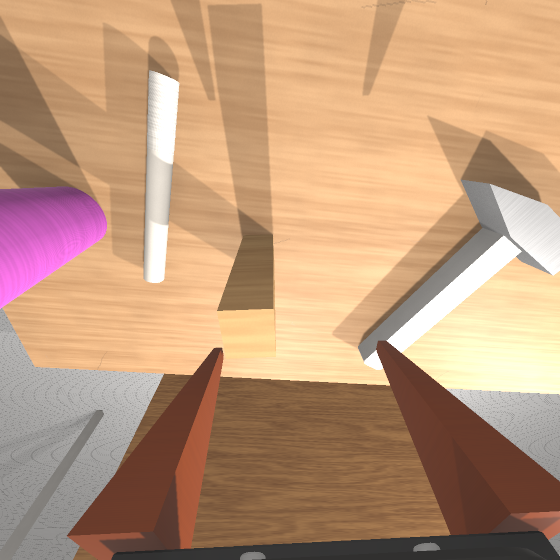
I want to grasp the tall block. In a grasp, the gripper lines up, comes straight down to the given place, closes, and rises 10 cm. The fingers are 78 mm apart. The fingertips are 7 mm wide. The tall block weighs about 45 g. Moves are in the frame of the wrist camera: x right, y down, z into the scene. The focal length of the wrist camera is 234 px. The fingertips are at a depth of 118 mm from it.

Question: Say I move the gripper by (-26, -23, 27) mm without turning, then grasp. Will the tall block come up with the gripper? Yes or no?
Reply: Yes
